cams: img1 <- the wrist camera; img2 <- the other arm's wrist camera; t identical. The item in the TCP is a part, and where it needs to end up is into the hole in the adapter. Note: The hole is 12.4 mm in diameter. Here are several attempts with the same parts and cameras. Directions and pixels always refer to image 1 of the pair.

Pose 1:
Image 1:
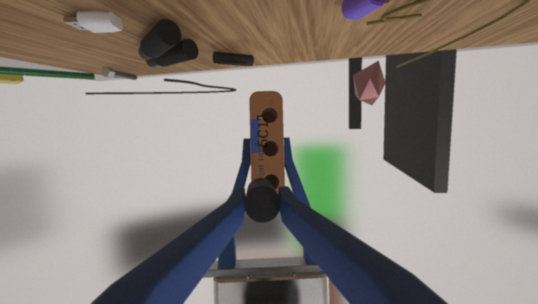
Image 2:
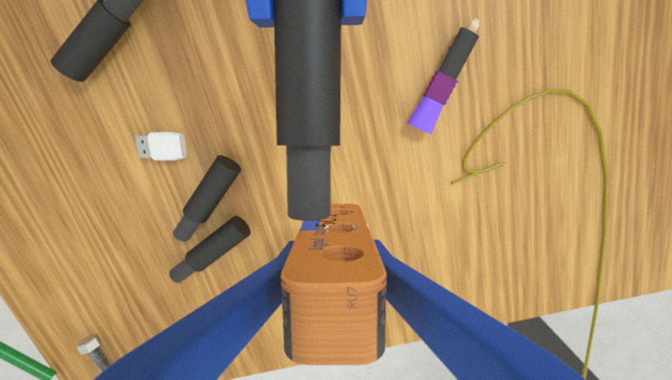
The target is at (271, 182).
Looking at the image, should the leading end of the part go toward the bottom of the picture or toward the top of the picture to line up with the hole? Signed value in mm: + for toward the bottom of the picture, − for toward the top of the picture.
-2.3
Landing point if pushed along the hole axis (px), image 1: (259, 185)
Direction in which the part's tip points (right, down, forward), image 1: [-0.05, 0.03, 1.00]

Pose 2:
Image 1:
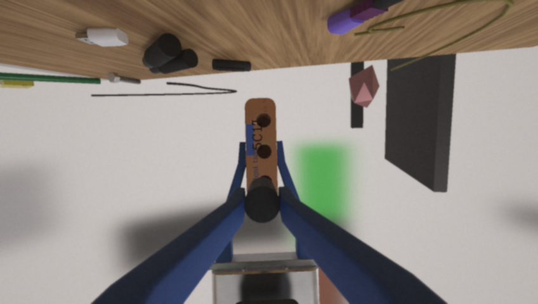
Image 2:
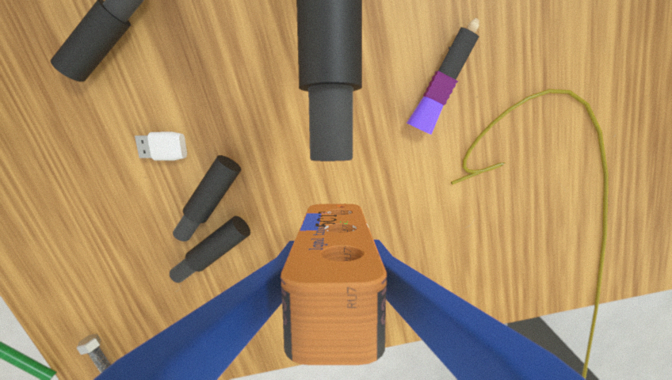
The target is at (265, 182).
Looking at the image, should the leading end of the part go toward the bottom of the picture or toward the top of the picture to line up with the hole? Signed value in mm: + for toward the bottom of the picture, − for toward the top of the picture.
0.5
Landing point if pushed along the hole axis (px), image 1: (261, 181)
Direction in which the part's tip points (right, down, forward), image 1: [-0.02, 0.01, 1.00]
